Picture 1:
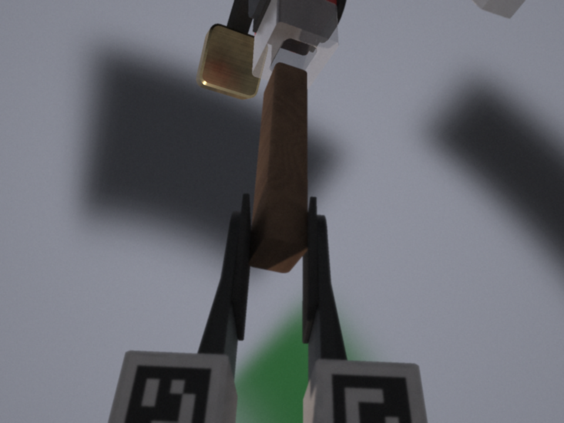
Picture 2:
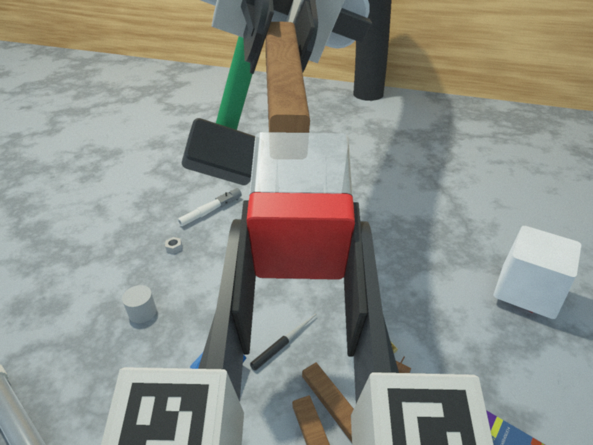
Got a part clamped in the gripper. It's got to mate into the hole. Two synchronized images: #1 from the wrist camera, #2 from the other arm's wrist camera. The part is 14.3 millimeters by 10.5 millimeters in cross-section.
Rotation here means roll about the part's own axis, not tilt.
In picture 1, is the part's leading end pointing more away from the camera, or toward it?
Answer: away
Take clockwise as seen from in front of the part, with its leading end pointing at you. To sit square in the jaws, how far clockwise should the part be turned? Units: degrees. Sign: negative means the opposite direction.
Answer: 18.2
